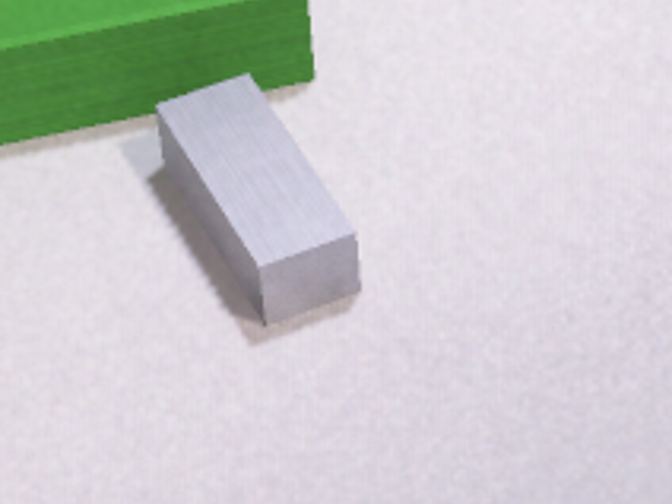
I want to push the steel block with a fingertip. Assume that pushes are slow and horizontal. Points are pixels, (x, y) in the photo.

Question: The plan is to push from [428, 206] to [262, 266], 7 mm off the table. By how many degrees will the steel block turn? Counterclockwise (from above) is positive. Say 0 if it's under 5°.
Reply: -41
